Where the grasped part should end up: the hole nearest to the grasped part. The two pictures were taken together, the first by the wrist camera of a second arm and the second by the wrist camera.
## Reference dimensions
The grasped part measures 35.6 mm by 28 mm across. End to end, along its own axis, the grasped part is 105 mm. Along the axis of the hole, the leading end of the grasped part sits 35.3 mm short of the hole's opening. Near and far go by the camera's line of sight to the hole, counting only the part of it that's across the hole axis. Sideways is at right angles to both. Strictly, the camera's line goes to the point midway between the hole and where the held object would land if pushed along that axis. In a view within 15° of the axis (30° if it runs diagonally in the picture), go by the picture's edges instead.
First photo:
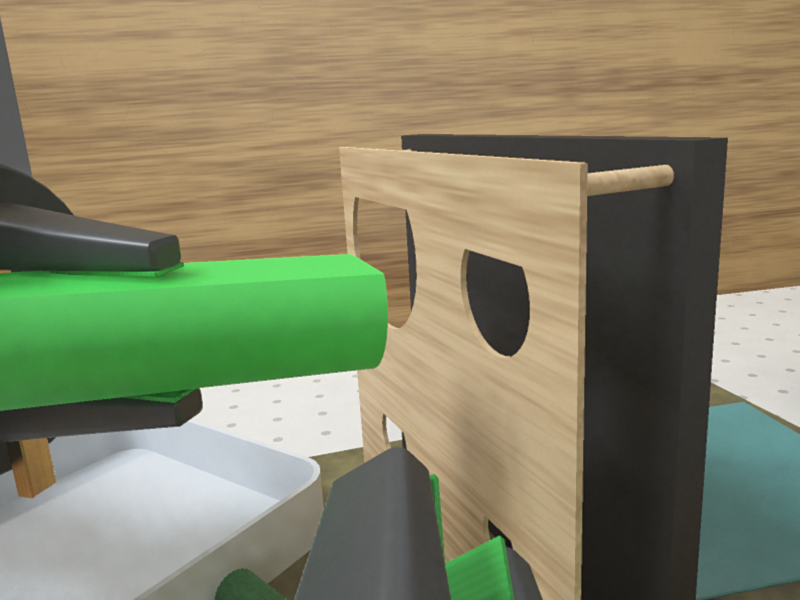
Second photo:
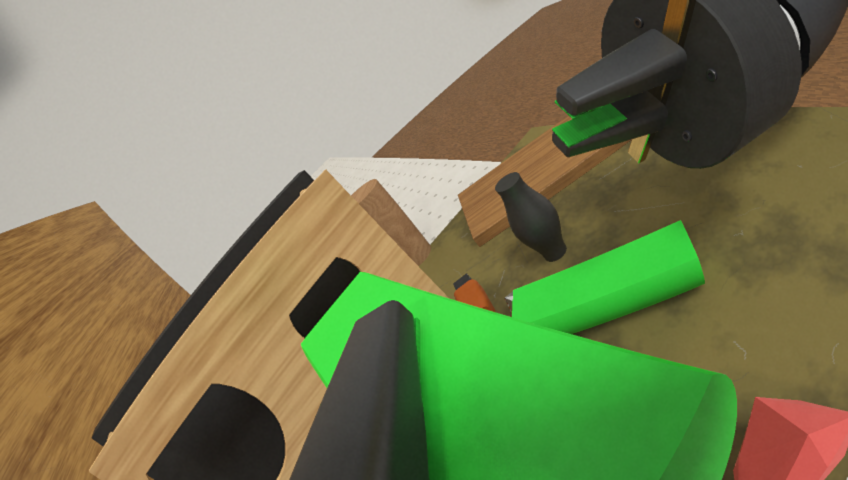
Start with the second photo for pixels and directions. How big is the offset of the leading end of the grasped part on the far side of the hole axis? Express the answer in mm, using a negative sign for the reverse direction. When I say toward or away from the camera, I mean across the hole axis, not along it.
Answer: -3.8

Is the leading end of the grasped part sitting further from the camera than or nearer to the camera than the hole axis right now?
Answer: Nearer

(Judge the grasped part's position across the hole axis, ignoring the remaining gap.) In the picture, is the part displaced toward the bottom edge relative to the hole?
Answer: Yes

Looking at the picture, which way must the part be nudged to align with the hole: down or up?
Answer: Up

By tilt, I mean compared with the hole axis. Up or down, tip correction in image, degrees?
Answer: Down 4°

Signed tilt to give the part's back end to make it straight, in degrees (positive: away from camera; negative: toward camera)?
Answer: +5°

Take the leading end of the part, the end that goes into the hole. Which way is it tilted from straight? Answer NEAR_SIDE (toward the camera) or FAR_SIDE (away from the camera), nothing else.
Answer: FAR_SIDE
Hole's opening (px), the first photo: [492, 293]
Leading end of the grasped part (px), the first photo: [366, 301]
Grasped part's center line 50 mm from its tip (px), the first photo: [166, 316]
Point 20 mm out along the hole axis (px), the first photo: [427, 305]
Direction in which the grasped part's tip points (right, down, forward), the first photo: [0.94, -0.07, 0.33]
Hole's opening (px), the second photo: [331, 302]
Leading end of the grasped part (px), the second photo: [354, 327]
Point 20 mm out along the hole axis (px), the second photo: [350, 311]
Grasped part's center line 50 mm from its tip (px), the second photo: [428, 382]
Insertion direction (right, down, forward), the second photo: [-0.55, -0.02, 0.84]
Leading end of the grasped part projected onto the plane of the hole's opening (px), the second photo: [318, 308]
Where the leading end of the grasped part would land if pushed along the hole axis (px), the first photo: [482, 281]
